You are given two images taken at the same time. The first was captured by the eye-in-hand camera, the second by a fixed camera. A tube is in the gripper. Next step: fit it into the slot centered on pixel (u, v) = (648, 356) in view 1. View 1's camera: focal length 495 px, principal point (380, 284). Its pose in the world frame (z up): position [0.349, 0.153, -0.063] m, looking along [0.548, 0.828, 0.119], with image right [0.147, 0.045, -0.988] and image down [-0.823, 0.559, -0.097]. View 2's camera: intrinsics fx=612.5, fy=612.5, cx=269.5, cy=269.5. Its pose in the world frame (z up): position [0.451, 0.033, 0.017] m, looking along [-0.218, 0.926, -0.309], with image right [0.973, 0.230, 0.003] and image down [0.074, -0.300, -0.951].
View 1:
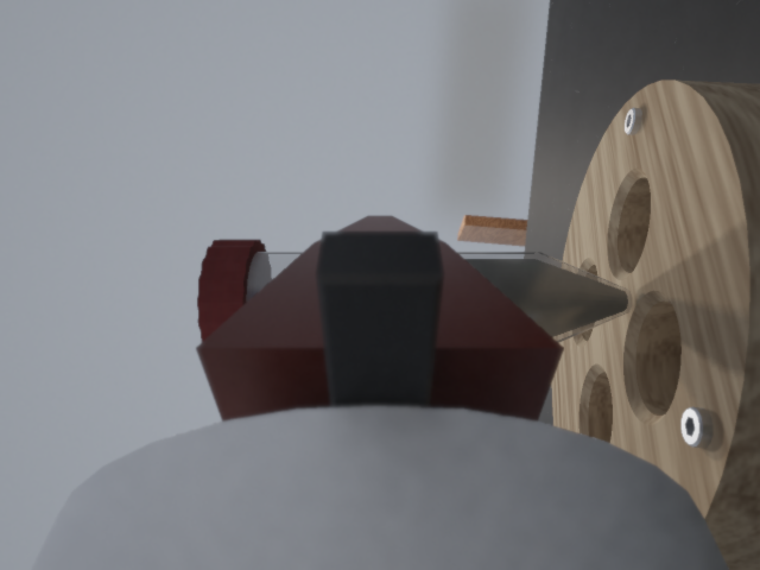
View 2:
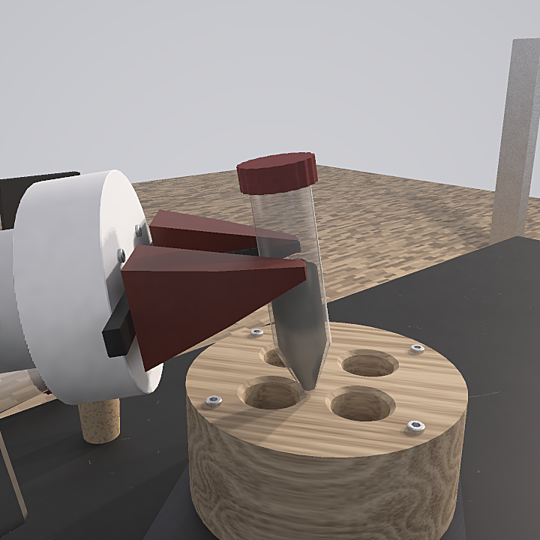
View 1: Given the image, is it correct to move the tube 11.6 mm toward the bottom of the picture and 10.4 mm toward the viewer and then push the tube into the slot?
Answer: Not yet. Tilt the tube's tail end 6° toward the top of the picture and 7° away from the viewer, pivoting on its tip. Then make that move, and push it straight in.
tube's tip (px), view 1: (626, 300)
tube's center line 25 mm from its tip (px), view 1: (517, 300)
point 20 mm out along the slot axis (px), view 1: (549, 345)
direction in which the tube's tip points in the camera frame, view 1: [1.00, 0.00, 0.00]
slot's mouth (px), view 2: (271, 391)
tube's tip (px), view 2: (309, 389)
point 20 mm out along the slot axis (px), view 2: (271, 346)
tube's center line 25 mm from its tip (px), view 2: (301, 333)
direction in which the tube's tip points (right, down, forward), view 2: [0.15, 0.94, 0.31]
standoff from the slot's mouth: 1.6 mm
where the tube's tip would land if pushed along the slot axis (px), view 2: (309, 392)
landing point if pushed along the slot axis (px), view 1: (633, 301)

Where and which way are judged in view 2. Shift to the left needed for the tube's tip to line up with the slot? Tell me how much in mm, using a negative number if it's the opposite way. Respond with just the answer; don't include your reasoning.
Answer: 15.5

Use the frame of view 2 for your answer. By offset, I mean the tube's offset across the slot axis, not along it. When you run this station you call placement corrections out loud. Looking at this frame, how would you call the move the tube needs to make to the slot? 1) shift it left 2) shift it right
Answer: 1

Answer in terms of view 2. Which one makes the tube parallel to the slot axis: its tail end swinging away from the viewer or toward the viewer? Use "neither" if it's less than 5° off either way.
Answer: neither
